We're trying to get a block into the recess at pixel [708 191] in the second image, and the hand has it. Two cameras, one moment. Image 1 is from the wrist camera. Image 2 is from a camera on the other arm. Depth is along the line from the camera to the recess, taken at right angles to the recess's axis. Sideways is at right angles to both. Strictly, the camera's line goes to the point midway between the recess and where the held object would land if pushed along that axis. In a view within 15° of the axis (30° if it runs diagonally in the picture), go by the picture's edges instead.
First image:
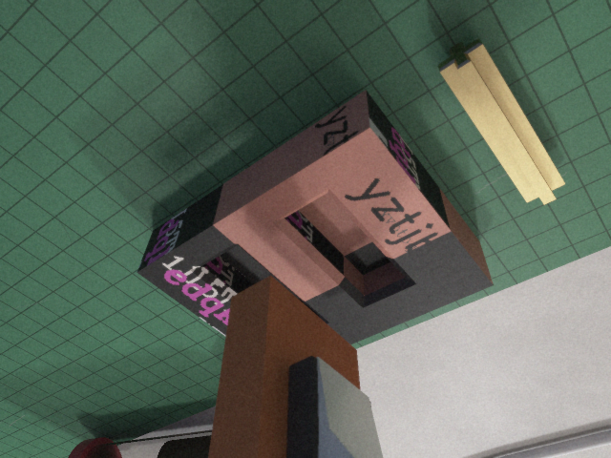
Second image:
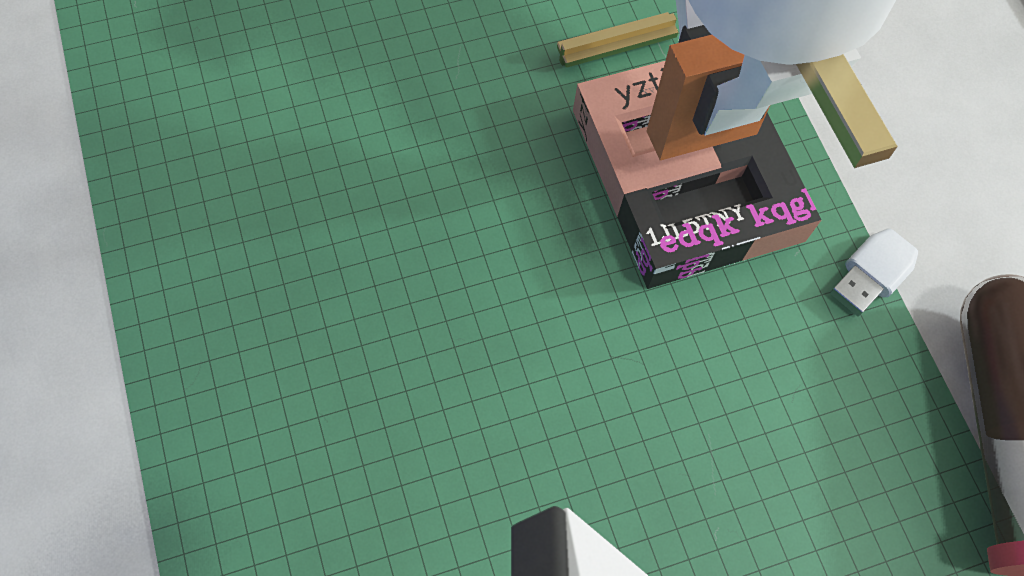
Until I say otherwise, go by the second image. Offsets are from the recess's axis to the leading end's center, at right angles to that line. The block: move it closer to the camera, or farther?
Closer

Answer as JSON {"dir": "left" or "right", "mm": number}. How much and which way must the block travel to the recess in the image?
{"dir": "right", "mm": 9.8}

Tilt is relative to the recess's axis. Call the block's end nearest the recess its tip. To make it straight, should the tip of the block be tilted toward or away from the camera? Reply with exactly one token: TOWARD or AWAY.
AWAY

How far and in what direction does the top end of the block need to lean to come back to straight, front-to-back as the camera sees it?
2.0° toward the camera

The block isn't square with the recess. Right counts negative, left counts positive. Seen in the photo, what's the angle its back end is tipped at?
1.6°

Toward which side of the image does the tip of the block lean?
Right

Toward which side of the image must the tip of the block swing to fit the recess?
Left
